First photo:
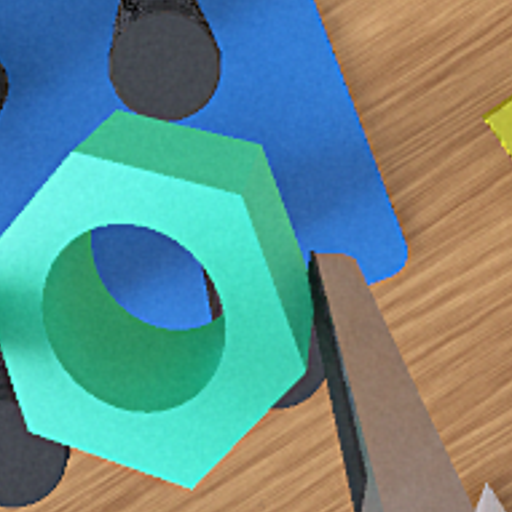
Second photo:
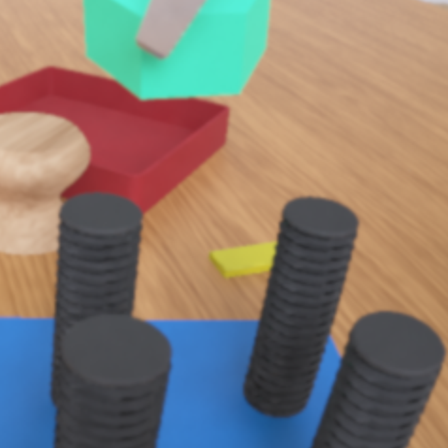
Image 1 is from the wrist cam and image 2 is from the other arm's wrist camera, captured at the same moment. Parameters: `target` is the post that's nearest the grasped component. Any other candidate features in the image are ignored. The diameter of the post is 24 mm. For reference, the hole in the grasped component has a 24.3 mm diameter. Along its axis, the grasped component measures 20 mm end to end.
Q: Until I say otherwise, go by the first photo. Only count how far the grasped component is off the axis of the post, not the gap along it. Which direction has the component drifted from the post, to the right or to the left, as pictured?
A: It has drifted to the left.

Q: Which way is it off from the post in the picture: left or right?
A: Left

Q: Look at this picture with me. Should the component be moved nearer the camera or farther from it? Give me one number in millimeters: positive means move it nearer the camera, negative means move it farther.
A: +17.0 mm

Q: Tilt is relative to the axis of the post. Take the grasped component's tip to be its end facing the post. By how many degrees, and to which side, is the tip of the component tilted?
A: 15° to the right

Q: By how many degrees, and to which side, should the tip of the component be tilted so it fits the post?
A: 15° to the left

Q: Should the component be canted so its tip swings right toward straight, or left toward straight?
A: Left
